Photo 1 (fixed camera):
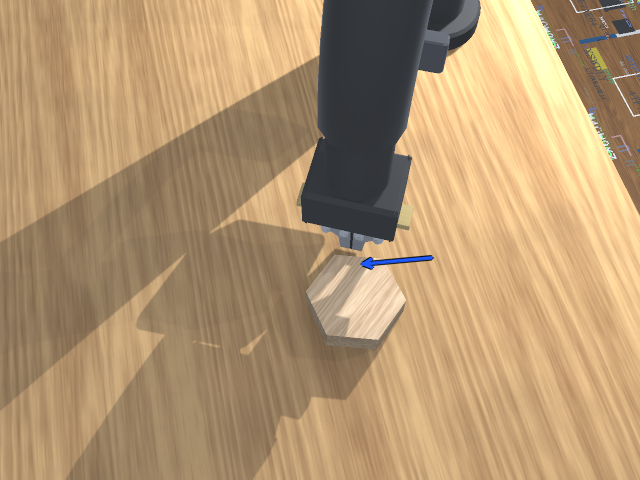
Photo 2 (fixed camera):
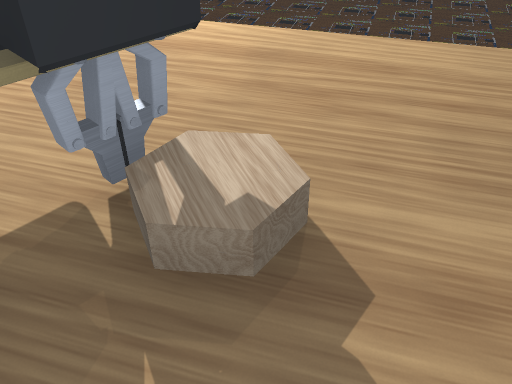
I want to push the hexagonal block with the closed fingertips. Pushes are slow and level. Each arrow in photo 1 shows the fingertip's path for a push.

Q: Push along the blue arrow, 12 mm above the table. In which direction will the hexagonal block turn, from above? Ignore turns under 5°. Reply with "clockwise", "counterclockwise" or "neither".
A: counterclockwise
